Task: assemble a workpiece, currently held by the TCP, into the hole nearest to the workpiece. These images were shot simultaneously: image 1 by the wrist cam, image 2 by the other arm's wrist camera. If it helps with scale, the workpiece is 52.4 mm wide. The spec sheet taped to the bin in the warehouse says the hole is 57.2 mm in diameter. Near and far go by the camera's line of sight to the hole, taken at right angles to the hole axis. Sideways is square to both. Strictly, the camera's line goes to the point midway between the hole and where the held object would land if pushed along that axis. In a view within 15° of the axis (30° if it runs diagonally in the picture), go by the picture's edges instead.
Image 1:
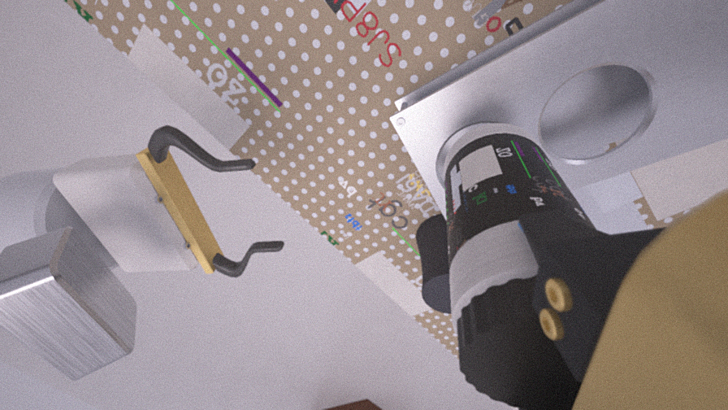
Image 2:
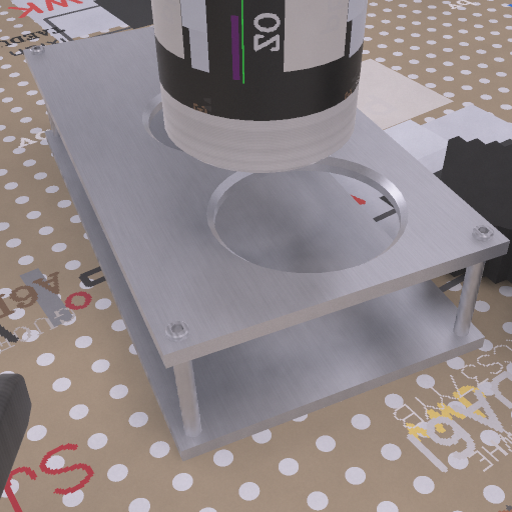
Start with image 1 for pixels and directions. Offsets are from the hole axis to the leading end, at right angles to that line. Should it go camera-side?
No.

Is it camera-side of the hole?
Yes.

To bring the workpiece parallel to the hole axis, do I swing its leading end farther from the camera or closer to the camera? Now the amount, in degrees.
1° farther

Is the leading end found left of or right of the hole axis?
right

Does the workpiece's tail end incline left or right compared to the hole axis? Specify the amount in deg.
2° left

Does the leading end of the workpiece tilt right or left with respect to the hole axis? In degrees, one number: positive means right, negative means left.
2
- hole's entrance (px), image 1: [480, 164]
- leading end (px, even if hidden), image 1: [490, 165]
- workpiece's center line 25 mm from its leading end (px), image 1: [497, 188]
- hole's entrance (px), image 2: [307, 208]
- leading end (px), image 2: [259, 123]
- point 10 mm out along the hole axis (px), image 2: [307, 180]
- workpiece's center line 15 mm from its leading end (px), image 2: [259, 73]
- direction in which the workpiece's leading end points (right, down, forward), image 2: [-0.02, 0.73, 0.68]
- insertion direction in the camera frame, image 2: [0.01, 0.74, 0.67]
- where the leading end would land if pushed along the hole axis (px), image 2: [262, 208]
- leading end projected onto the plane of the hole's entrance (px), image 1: [482, 146]

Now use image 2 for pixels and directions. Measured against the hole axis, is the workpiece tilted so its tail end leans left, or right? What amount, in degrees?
2° right
